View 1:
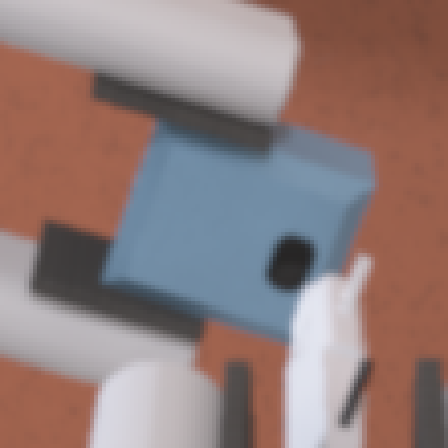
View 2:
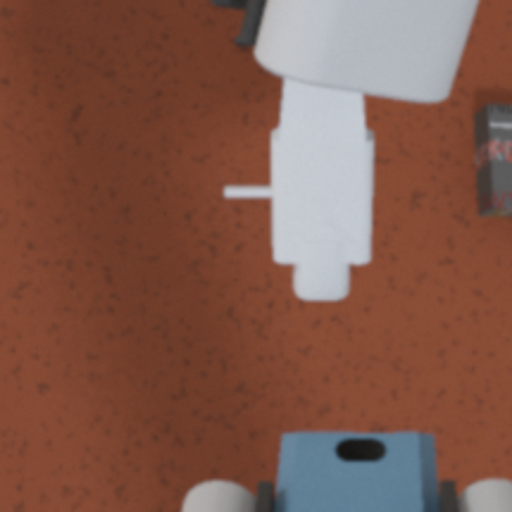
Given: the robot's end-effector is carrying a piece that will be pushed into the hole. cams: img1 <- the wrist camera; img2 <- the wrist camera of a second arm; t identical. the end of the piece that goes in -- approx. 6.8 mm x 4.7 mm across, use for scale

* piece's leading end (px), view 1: (321, 311)
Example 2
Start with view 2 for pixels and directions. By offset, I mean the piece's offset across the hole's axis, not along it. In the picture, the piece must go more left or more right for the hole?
More right
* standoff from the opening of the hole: 25.0 mm
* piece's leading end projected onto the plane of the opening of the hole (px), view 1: (318, 230)
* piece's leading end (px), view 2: (321, 290)
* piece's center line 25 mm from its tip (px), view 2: (322, 102)
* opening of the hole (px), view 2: (360, 450)
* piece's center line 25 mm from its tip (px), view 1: (326, 424)
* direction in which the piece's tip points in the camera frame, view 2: [-0.02, 0.88, 0.48]
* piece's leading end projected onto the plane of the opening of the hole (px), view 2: (326, 442)
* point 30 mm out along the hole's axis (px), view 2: (359, 262)
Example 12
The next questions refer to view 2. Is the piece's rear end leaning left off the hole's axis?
no
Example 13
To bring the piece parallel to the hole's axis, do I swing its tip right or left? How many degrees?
right, 2°
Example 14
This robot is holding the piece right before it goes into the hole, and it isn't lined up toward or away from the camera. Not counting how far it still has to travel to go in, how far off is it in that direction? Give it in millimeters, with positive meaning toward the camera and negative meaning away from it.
-1.7 mm
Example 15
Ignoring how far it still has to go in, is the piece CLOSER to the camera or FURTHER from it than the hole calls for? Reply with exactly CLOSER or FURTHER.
FURTHER
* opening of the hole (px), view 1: (290, 263)
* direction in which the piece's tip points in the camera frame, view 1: [0.00, -0.21, 0.98]
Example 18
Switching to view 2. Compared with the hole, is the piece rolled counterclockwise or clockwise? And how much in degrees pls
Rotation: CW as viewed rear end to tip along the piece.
counterclockwise, 1°
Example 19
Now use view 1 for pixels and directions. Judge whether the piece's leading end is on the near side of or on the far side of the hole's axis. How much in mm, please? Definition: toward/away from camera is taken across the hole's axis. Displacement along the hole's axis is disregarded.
near side, 3.9 mm
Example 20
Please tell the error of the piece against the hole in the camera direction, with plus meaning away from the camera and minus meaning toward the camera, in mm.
-3.9 mm
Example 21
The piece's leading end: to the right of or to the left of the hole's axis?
right
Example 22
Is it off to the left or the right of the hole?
right
